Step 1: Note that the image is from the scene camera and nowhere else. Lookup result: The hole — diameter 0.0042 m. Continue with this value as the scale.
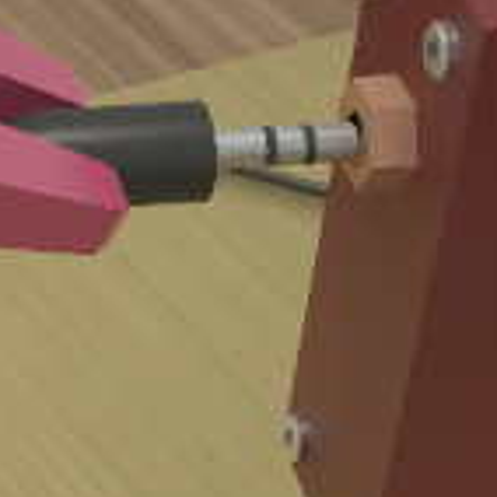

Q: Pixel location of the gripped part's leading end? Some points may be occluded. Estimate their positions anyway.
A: [356, 141]

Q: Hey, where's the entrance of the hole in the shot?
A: [355, 134]

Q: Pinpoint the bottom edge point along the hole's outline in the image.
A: [356, 157]

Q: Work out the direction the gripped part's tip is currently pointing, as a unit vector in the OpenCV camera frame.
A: [1.00, -0.06, 0.07]

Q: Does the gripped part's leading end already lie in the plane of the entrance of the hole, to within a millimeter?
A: yes

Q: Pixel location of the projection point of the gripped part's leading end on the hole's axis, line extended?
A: [353, 134]

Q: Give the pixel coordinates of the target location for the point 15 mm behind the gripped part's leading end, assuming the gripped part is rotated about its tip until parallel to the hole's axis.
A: [188, 148]

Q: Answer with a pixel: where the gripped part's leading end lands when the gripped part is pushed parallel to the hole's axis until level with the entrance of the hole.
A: [358, 140]

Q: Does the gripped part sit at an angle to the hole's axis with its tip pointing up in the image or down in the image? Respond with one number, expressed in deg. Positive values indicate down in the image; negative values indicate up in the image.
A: -1

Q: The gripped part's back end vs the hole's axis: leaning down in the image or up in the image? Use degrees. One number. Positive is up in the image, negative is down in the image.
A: -1

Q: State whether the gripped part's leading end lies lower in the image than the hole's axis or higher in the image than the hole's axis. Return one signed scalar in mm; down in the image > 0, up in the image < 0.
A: 0.6

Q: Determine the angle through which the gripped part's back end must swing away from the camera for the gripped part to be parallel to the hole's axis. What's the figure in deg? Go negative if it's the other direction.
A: 1

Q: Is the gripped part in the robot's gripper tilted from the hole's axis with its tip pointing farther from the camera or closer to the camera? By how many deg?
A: 1° farther
